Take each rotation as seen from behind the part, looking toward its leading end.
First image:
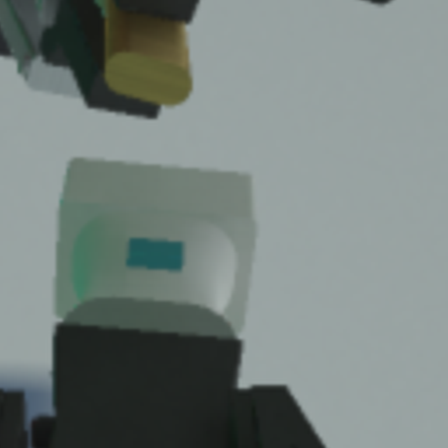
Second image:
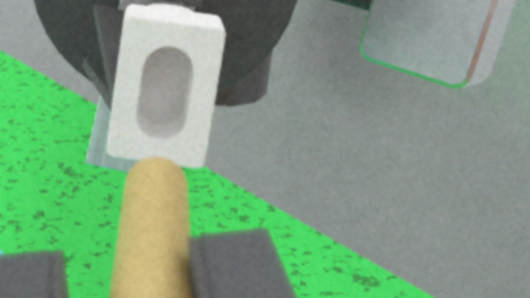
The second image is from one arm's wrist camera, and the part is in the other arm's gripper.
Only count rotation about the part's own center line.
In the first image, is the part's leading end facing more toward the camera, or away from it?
Away
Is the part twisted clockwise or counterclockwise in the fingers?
Clockwise
